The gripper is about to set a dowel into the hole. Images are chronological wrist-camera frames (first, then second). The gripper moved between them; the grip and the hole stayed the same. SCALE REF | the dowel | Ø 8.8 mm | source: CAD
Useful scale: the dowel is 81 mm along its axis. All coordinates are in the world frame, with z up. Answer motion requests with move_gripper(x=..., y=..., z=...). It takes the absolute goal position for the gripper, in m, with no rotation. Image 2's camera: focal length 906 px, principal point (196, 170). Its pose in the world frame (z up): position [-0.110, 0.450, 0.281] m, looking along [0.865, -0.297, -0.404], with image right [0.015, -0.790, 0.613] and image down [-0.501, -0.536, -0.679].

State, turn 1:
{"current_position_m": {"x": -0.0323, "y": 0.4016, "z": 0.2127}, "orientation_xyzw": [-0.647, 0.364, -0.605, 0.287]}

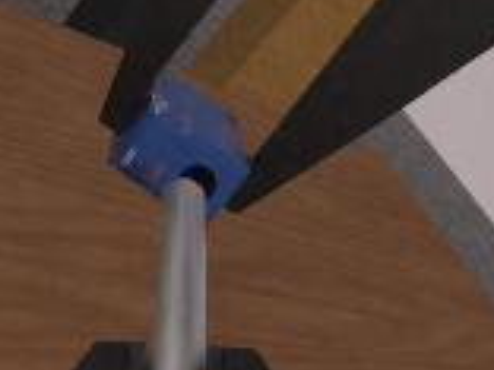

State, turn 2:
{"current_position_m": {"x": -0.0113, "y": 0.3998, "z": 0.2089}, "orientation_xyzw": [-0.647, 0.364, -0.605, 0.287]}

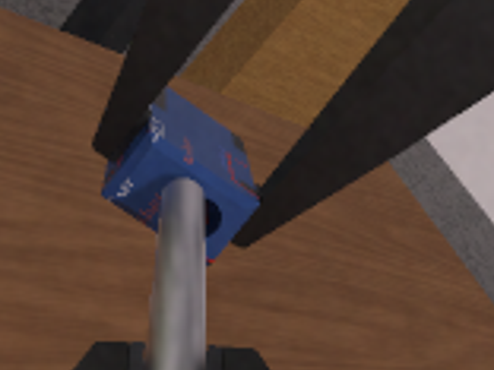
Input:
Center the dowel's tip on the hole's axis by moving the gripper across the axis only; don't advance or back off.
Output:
move_gripper(x=-0.0124, y=0.3928, z=0.2059)

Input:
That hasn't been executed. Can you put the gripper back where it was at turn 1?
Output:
move_gripper(x=-0.0323, y=0.4016, z=0.2127)
